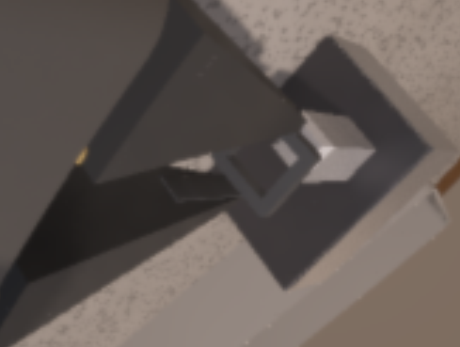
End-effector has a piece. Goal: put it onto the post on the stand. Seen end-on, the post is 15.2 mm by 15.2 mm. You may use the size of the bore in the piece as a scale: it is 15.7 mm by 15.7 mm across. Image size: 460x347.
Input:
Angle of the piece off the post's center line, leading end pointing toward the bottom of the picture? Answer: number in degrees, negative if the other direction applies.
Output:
-4
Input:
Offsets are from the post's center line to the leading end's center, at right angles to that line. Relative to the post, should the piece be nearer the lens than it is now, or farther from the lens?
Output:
Farther
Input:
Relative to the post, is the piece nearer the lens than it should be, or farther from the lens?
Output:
Nearer
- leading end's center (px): (269, 156)
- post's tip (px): (299, 146)
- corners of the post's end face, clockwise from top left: (300, 119), (322, 146), (298, 172), (276, 145)
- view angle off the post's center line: 30°
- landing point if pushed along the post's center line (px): (307, 156)
